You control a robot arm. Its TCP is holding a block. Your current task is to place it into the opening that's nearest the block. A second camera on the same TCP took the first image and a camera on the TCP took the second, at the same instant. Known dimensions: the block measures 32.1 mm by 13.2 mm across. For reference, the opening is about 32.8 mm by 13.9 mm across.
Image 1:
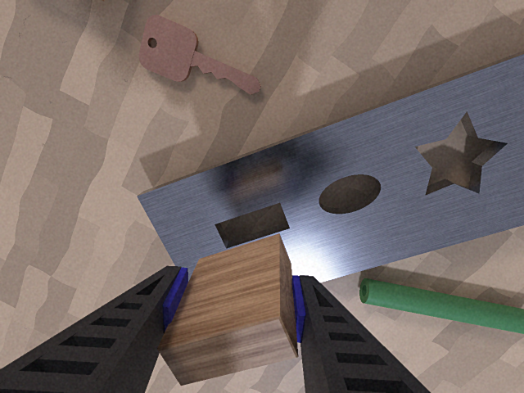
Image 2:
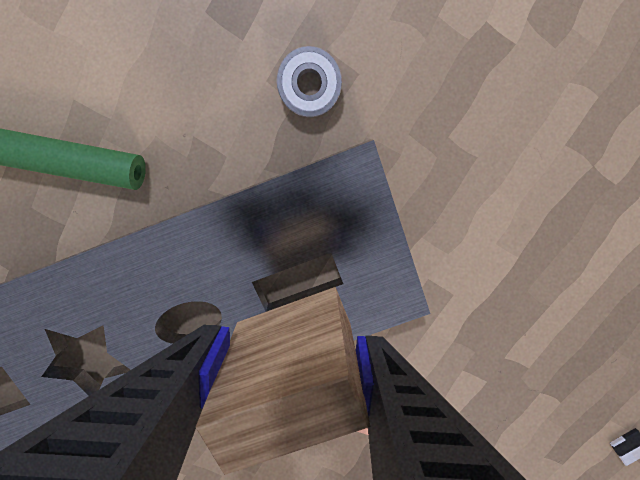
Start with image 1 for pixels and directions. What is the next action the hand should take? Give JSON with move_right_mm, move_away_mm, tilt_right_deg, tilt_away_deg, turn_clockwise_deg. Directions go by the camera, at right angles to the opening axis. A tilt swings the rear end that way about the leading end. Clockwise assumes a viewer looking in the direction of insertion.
{"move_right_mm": 0.0, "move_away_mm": 0.2, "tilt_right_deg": 0, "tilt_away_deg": 0, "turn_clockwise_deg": 0}

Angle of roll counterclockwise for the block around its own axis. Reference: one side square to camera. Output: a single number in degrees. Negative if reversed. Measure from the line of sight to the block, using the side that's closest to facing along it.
+32

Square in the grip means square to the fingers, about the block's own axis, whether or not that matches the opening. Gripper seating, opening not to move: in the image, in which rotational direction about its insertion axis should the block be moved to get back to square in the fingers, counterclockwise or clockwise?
Clockwise

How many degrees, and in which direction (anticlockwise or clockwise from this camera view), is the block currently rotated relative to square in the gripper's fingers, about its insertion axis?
25°, anticlockwise

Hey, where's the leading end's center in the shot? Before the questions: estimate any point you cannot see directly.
[245, 260]

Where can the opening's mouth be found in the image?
[252, 226]

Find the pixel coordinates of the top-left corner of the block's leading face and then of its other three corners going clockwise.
[201, 258], [278, 234], [290, 261], [214, 284]

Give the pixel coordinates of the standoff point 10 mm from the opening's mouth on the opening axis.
[250, 236]

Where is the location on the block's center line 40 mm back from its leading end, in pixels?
[227, 349]

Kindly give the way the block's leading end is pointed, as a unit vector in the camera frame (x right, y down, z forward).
[0.04, -0.34, 0.94]

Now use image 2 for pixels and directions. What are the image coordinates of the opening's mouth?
[297, 283]

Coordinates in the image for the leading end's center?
[294, 322]

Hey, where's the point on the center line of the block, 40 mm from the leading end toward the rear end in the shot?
[284, 423]

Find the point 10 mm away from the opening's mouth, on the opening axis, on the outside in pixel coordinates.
[296, 294]

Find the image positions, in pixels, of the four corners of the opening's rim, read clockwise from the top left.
[251, 282], [331, 252], [343, 284], [265, 312]

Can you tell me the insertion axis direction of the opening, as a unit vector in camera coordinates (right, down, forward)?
[-0.04, -0.28, 0.96]

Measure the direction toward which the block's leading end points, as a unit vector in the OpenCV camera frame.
[-0.03, -0.28, 0.96]

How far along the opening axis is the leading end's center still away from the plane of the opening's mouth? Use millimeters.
29.2 mm

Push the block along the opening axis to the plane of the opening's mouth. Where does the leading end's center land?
[297, 283]

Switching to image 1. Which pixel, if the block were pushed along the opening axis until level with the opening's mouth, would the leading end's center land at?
[252, 225]
